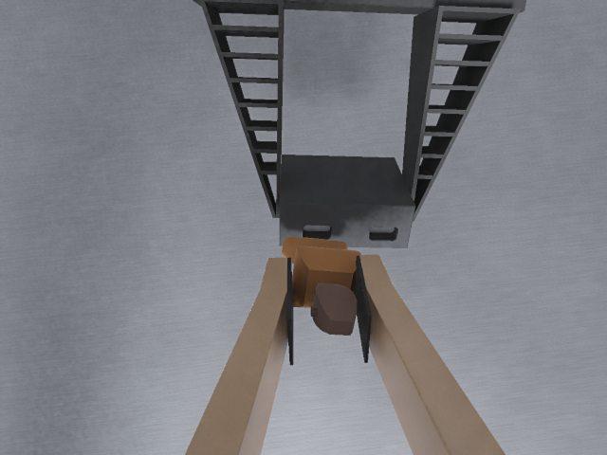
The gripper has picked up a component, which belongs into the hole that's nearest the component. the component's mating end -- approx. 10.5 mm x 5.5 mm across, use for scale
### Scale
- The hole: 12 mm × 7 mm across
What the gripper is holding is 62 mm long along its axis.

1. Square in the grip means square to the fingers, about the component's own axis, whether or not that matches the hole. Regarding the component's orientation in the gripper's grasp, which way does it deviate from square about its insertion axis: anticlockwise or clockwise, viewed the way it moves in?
Clockwise
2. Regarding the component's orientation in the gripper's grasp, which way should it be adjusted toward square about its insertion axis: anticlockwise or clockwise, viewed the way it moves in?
Anticlockwise
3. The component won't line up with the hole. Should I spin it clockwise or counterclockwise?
Spin it 7° counterclockwise.
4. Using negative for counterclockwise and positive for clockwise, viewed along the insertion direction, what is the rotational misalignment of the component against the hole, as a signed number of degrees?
+7°
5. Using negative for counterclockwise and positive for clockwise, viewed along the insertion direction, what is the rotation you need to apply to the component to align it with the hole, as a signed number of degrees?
-7°
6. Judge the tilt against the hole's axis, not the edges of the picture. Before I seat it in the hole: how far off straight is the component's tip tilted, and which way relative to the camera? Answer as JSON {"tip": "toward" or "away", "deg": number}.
{"tip": "away", "deg": 11}
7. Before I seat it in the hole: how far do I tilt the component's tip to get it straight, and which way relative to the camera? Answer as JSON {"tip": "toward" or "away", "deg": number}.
{"tip": "toward", "deg": 11}
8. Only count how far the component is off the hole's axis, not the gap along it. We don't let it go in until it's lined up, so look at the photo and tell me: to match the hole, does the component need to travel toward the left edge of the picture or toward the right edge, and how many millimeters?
Toward the right edge, 2 mm
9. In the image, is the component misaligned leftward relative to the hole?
Yes
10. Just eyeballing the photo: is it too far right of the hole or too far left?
It's too far left.
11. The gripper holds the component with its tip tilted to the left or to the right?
The tip is tilted to the left.
